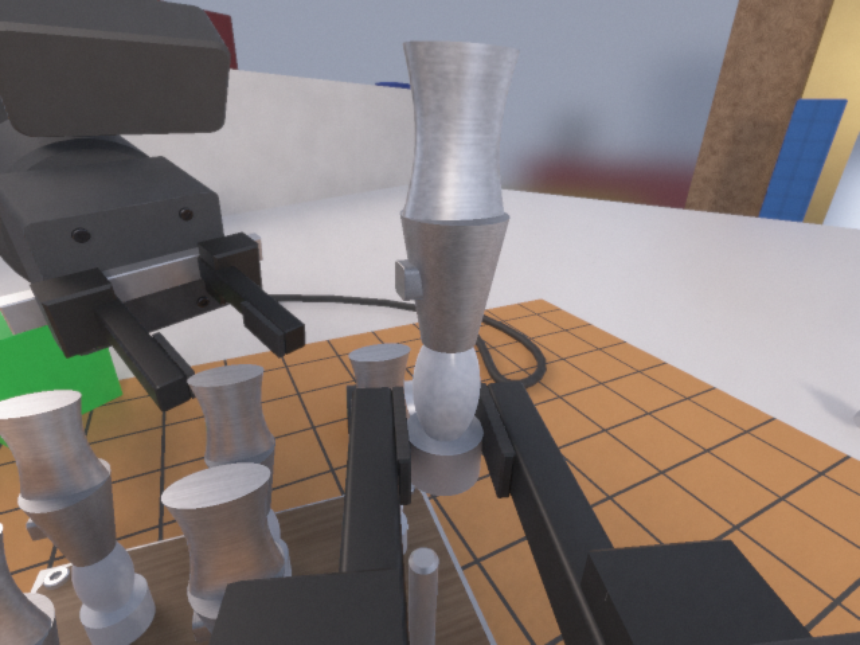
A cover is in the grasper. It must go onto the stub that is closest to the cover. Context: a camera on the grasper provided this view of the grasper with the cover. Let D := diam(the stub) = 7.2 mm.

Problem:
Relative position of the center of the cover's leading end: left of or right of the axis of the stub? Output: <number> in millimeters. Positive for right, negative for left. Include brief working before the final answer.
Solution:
Leading end at (442, 468), stub at (423, 557)
Gap along the axis ≈ 27.5 mm
Pushed straight on, it lands at (437, 556)
Its miss has a component of 14.0 px right
Scale that way ≈ 4.17 px/mm
Offset = 14.0 / 4.17 = 3.4 mm
So: +3.4
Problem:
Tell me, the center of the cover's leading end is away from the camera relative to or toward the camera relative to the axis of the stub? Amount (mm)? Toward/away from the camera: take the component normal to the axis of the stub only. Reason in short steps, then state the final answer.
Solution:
Leading end at (442, 468), stub at (423, 557)
Gap along the axis ≈ 27.5 mm
Pushed straight on, it lands at (437, 556)
Its miss has a component of 1.9 px away from the camera
Scale that way ≈ 3.74 px/mm
Offset = 1.9 / 3.74 = 0.5 mm
So: 0.5 mm away
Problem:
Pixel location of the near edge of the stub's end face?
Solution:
(423, 567)
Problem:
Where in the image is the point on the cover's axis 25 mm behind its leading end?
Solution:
(447, 367)
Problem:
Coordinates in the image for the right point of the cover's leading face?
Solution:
(479, 470)
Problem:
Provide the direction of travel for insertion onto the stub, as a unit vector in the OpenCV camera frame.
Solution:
[-0.03, 0.91, 0.42]
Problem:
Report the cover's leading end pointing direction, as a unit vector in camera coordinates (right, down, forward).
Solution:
[-0.03, 0.91, 0.42]
